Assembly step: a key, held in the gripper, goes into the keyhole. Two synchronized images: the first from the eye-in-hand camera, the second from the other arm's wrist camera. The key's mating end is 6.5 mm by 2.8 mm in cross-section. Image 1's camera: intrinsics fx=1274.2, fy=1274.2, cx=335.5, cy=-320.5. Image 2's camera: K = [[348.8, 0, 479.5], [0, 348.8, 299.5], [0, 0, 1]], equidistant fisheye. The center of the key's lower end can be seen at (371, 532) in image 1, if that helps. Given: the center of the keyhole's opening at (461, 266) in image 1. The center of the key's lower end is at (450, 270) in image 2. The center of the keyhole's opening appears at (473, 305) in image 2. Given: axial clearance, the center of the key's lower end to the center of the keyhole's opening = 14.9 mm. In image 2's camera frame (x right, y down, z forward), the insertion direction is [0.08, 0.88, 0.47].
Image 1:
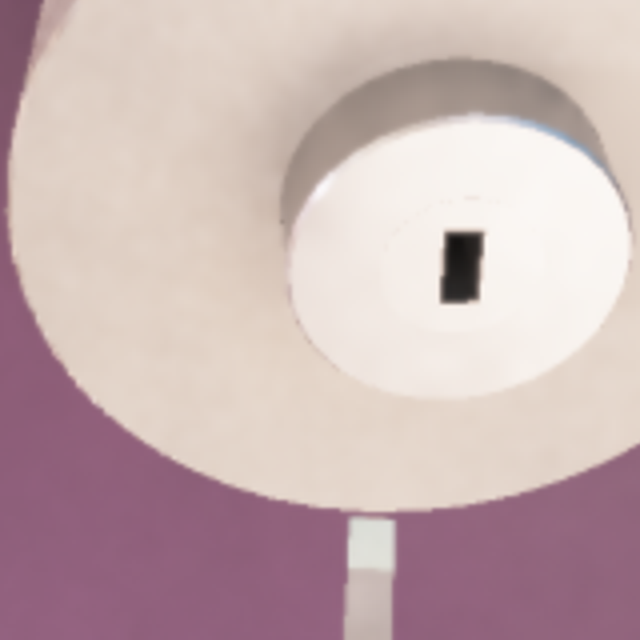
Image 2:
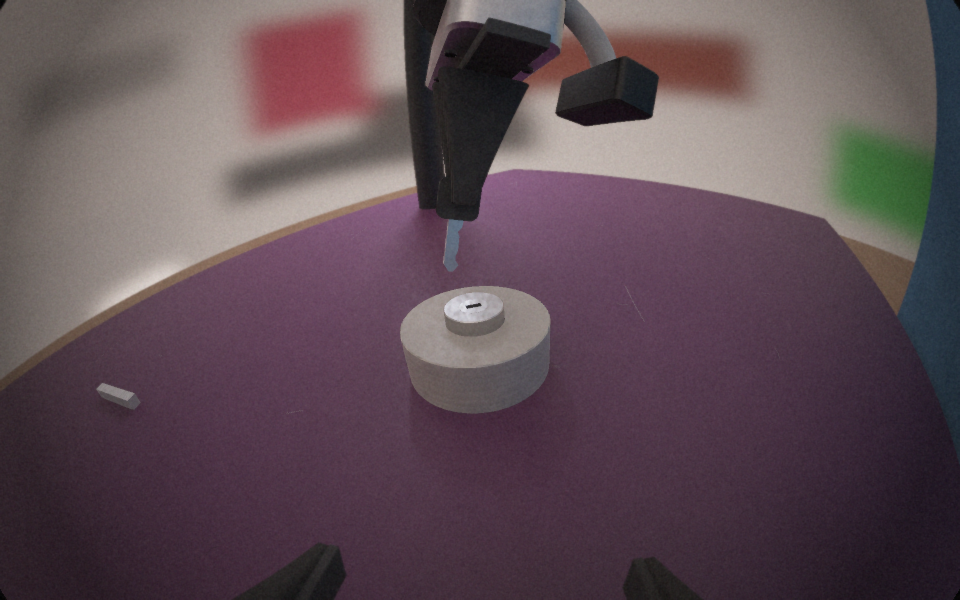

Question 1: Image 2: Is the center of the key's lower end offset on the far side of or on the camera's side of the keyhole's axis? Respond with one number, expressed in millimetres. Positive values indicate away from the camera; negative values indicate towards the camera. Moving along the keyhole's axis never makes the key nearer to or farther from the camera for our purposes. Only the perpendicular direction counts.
7.2

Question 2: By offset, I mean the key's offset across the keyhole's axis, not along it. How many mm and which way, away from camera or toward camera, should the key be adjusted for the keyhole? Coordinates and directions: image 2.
7.2 mm toward the camera.

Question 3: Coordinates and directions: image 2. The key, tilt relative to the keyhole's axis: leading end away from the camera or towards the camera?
towards

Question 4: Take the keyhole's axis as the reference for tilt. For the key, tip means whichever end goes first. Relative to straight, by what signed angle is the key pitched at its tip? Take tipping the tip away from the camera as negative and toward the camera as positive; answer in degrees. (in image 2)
+11°

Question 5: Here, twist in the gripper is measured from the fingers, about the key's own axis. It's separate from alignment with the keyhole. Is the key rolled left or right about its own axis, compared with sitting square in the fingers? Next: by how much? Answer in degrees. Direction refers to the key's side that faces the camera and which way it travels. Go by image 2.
0°

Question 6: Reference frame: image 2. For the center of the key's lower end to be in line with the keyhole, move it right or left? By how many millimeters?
right, 8.4 mm

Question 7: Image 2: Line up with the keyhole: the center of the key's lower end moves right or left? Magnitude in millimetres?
right, 8.4 mm

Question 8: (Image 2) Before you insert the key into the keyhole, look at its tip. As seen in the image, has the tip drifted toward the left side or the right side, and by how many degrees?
The left side, 13 degrees

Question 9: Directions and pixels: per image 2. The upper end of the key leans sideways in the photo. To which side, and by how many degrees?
Right, 13°
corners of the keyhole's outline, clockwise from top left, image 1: (444, 230), (485, 228), (479, 301), (438, 303)
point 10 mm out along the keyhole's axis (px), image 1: (488, 377)
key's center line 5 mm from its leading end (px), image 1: (369, 591)
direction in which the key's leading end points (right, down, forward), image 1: [0.05, -0.07, 1.00]
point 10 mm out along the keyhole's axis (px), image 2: (471, 285)
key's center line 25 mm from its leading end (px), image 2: (456, 213)
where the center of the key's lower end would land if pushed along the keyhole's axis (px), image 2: (454, 300)
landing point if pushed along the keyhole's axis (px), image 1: (348, 347)

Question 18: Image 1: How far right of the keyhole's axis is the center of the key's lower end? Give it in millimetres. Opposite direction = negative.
-9.5

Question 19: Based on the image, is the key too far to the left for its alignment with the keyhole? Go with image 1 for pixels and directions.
Yes
